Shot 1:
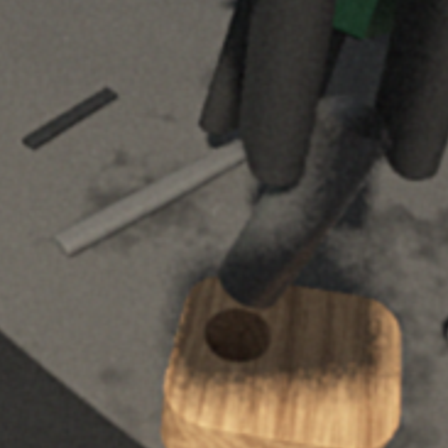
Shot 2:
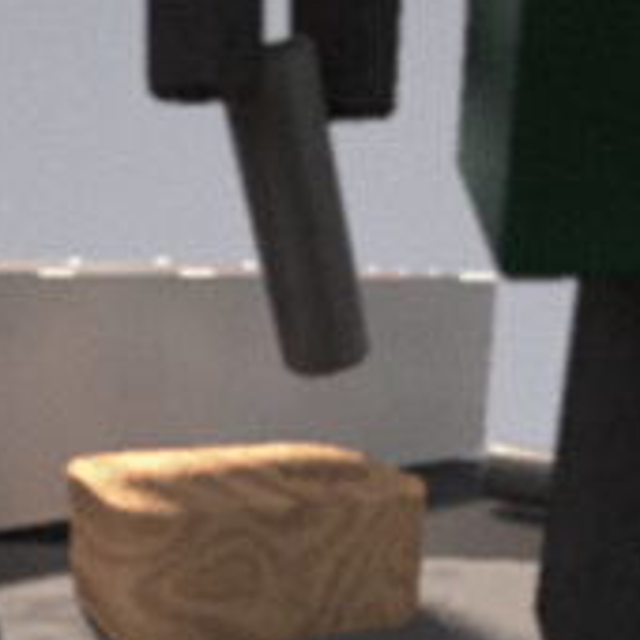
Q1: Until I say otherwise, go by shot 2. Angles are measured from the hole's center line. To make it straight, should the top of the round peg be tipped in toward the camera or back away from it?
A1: It should be tipped 11 degrees back away from the camera.

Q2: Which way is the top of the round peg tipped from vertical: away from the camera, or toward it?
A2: toward

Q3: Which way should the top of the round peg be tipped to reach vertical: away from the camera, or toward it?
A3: away

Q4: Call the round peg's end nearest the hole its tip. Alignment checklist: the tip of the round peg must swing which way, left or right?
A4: left

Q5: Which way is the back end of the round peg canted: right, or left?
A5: It's canted left.
